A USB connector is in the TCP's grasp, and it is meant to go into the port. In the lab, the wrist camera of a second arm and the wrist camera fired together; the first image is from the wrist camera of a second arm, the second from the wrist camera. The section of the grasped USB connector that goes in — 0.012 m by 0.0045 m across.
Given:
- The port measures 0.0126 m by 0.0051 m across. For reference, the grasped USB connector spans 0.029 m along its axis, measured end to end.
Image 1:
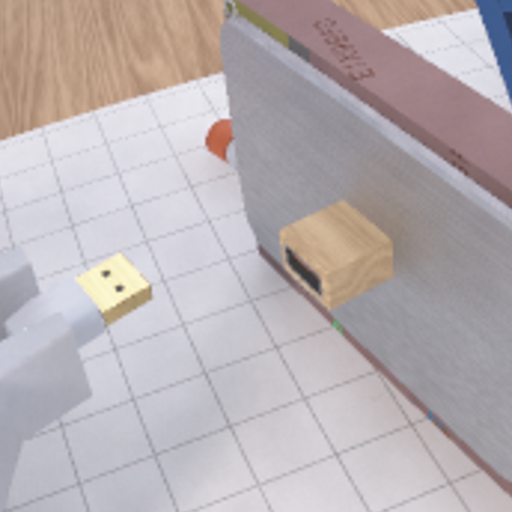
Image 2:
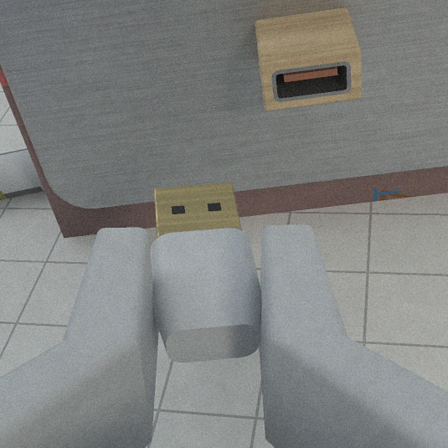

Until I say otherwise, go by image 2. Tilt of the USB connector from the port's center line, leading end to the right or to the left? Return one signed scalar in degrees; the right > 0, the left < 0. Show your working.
Leading end at (193, 195)
20 mm back along its center line: (206, 290)
If it were straight, that would be at (191, 292)
The difference has a component of 14.4 px to the right
At about 7.45 px/mm, that's 14.4 / 7.45 = 1.9 mm
Its tail end leans asin(1.9 / 20) = 5° that way, so its leading end points to the left
Final answer: -5
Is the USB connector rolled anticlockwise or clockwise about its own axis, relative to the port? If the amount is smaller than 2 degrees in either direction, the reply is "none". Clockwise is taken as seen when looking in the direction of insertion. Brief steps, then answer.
Across its leading end, its midline runs from (154, 198) to (232, 192)
Matched to the port, that would run from (155, 202) to (231, 188)
So it's rolled about 8° clockwise
Final answer: Clockwise
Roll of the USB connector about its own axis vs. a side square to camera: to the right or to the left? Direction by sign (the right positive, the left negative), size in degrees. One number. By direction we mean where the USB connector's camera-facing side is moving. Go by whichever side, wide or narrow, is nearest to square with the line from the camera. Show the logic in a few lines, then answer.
Across its leading end, its midline runs from (154, 198) to (232, 192)
Square to the camera, that would run from (154, 200) to (232, 190)
So it's rolled about 4° to the right
Final answer: 4
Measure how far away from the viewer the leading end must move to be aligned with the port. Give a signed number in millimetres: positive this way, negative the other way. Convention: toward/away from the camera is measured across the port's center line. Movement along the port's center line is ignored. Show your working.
Image 2: leading end at (193, 195), port at (311, 82)
Image 1: leading end at (137, 275), port at (303, 270)
Let g be the gap along the axis, d the offset away from image 2's camera, and s the offset to the right in image 2
s ≈ -21.1 mm
In image 2 it looks 12.7 mm out along the axis: 0.53 g + 0.84 d + 0.13 s = 12.7
In image 1 it looks 31.5 mm out along the axis: 0.94 g + 0.25 d - 0.24 s = 31.5
Solving: g = 27.9 mm, d = 0.8 mm
Final answer: -0.8
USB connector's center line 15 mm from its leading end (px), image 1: (76, 310)
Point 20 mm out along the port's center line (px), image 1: (218, 313)
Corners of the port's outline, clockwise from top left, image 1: (285, 245), (319, 277), (321, 296), (288, 264)
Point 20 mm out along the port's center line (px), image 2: (325, 148)
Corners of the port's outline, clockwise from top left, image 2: (275, 74), (346, 64), (347, 89), (277, 98)
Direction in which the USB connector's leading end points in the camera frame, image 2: [-0.11, -0.68, 0.73]
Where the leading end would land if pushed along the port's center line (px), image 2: (195, 96)
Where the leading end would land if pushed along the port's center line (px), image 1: (251, 219)
